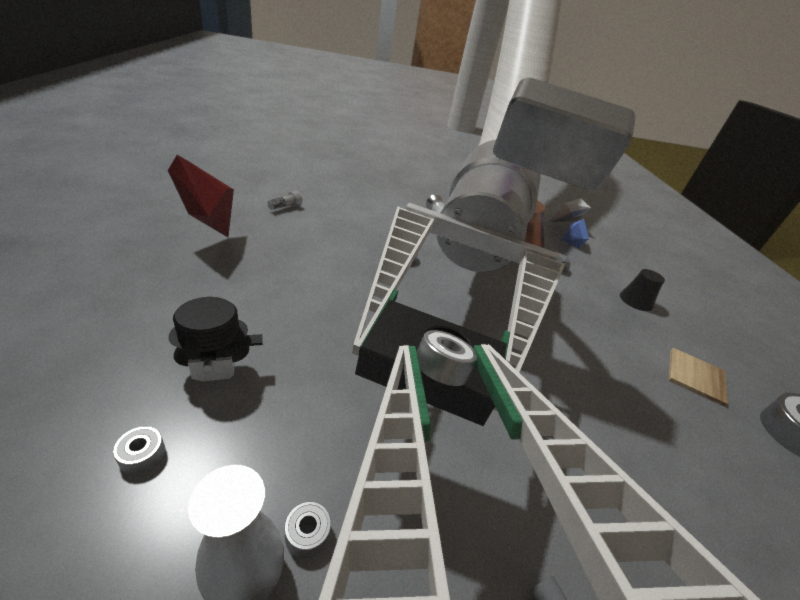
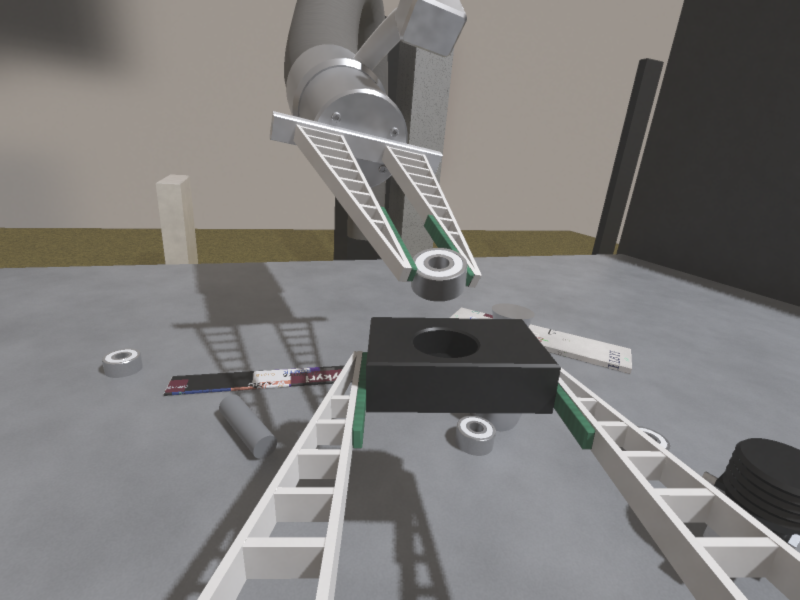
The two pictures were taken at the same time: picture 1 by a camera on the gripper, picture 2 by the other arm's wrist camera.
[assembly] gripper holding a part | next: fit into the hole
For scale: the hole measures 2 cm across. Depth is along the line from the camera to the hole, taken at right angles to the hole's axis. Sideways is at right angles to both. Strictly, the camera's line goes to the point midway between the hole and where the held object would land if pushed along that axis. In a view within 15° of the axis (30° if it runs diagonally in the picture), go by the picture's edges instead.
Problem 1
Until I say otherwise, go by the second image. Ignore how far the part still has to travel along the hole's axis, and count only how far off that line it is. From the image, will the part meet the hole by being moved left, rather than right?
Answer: No

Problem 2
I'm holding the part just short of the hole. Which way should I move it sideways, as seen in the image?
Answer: Right.

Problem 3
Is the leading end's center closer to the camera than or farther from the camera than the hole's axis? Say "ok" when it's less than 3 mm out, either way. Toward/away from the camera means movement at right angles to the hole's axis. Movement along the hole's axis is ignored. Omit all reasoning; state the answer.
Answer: farther

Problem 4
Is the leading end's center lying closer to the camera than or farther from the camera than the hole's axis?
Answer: farther

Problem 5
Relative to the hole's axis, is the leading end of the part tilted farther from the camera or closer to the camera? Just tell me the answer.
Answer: farther

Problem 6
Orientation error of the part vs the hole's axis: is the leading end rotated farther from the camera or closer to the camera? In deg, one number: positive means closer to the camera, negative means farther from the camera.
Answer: -20
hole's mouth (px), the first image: (447, 343)
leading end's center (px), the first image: (440, 367)
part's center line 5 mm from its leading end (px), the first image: (446, 355)
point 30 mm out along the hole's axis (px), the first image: (470, 286)
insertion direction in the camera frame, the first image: [-0.20, 0.76, 0.62]
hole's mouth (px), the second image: (445, 341)
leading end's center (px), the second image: (438, 284)
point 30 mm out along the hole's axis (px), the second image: (452, 246)
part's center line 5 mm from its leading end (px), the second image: (438, 272)
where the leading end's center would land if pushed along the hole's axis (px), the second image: (436, 311)
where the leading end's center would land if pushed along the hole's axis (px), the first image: (432, 387)
